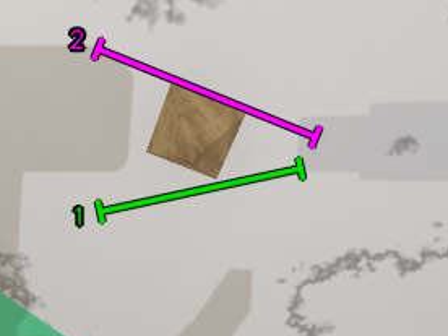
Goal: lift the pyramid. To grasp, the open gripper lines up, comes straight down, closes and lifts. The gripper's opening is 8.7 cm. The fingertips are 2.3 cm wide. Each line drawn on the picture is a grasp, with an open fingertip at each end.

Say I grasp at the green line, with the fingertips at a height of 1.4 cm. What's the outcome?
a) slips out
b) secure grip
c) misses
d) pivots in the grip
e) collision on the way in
a
